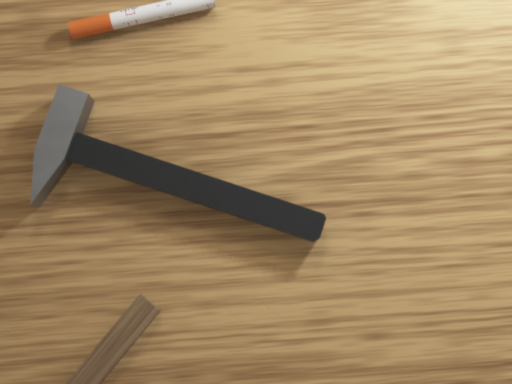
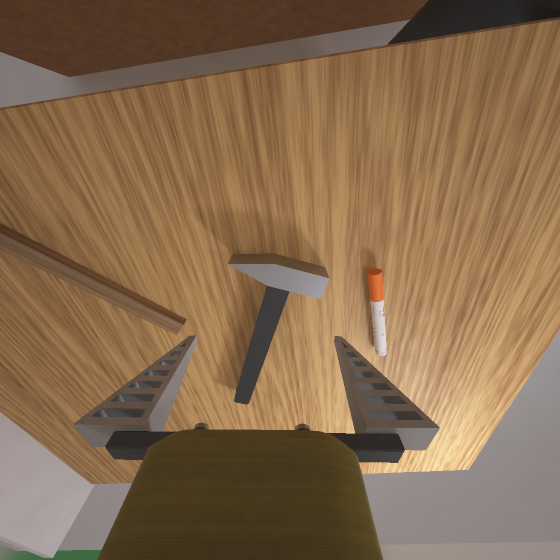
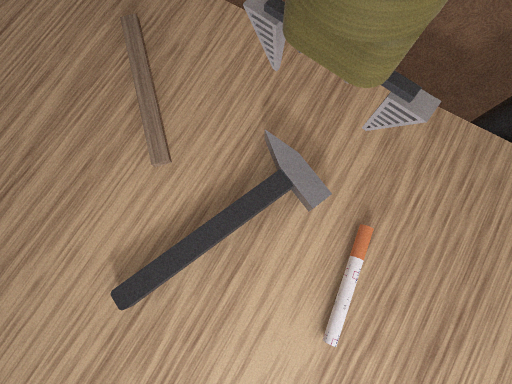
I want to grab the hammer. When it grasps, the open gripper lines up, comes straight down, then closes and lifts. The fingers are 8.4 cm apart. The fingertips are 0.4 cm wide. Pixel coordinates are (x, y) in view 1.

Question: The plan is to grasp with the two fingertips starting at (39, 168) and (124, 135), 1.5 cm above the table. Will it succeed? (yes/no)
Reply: no
